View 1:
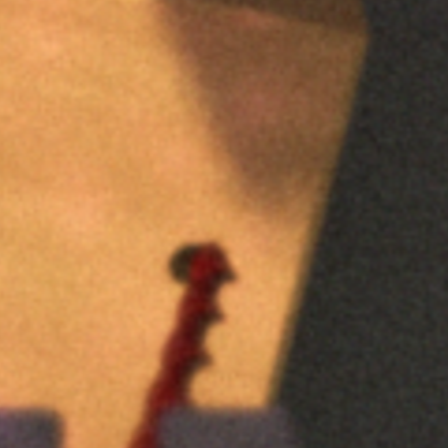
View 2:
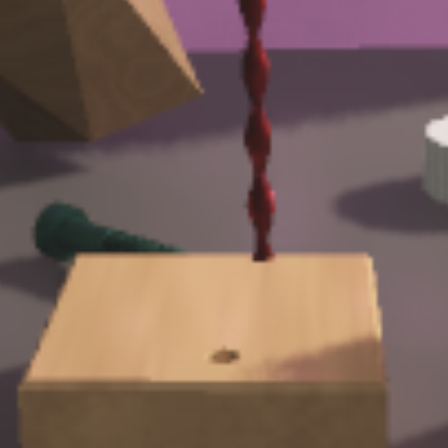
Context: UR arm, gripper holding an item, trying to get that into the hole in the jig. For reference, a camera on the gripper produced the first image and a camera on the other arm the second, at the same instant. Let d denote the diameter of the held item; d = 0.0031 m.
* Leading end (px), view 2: [263, 260]
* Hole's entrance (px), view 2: [223, 356]
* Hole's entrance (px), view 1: [195, 269]
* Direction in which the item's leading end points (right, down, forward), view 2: [0.05, 0.98, 0.19]
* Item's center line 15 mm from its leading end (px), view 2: [257, 129]
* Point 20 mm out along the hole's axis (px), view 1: [189, 368]
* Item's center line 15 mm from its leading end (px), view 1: [192, 340]
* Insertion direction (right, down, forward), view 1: [0.05, -0.32, 0.95]
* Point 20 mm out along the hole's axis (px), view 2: [220, 191]
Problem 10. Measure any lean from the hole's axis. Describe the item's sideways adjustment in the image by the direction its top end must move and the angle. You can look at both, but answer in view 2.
Right, 2°
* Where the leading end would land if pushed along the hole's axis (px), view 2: [264, 358]
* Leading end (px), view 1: [218, 261]
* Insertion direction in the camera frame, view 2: [0.03, 0.96, 0.28]
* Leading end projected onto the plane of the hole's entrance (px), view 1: [219, 208]
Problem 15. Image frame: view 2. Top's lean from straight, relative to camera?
5° away from the camera.
